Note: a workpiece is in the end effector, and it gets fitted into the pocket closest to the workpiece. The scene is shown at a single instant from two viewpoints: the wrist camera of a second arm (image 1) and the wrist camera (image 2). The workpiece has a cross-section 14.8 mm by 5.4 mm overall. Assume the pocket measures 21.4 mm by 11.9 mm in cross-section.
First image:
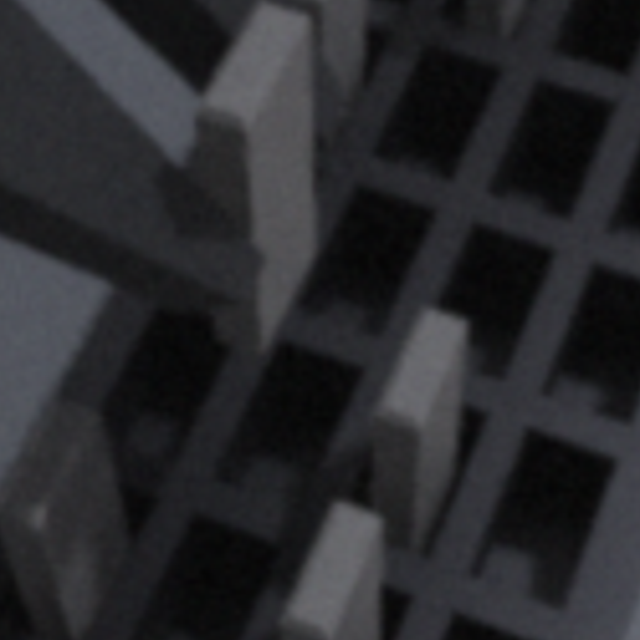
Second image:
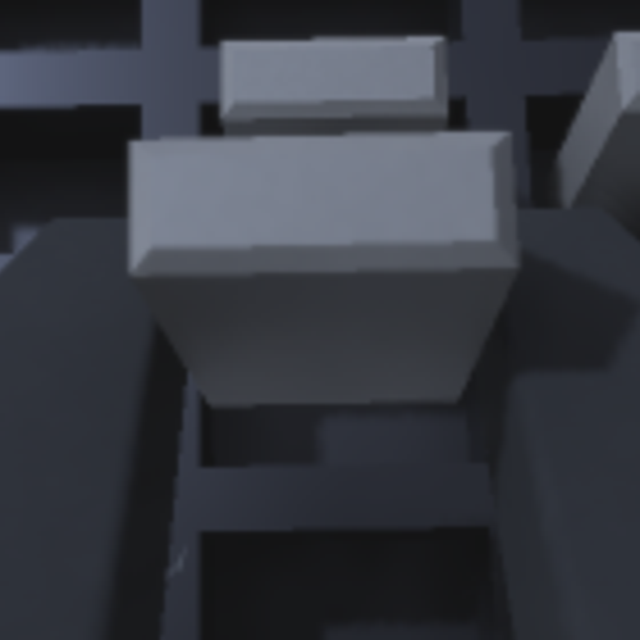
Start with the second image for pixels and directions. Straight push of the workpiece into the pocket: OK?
Yes. It's lined up and straight, so slide it straight in.
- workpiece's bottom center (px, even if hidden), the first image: (267, 298)
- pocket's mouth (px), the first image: (289, 422)
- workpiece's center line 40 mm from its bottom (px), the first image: (253, 81)
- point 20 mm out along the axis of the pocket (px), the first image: (285, 342)
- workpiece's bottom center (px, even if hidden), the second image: (332, 360)
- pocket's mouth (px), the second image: (340, 383)
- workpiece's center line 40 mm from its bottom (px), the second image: (322, 216)
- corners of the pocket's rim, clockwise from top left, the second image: (198, 308), (477, 302), (486, 462), (198, 467)
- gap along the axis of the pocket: 27.7 mm
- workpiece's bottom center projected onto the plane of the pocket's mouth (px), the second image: (333, 413)
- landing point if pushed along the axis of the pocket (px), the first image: (274, 412)
